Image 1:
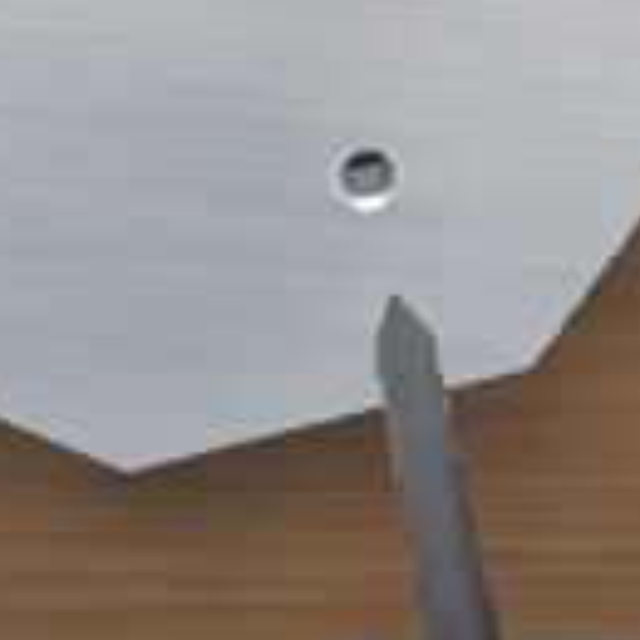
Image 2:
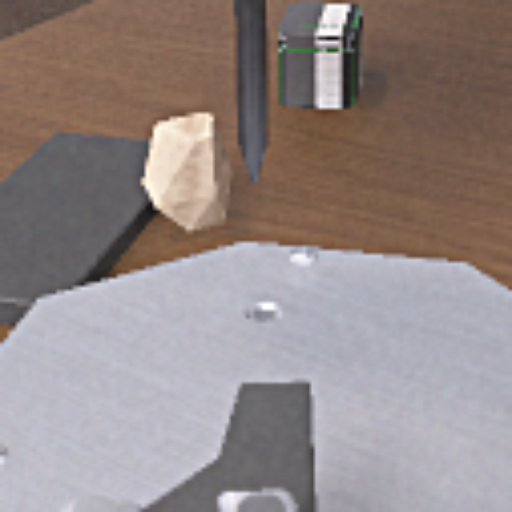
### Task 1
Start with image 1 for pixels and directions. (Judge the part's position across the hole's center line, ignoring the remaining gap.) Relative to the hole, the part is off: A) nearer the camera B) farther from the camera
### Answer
A
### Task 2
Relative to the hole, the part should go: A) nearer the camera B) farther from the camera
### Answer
B
